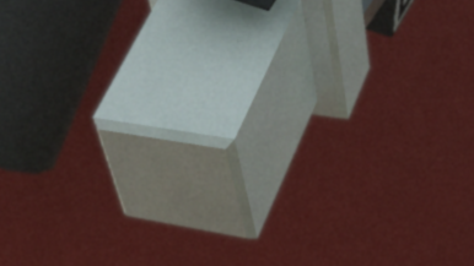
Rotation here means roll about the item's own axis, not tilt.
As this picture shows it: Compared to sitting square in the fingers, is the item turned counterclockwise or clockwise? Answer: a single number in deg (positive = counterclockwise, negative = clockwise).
9

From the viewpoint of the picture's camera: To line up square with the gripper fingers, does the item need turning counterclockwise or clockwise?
Clockwise

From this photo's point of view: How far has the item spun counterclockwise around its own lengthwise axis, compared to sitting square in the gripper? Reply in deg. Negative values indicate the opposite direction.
9

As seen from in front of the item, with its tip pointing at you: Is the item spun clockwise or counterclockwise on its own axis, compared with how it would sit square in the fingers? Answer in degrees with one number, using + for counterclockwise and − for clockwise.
9
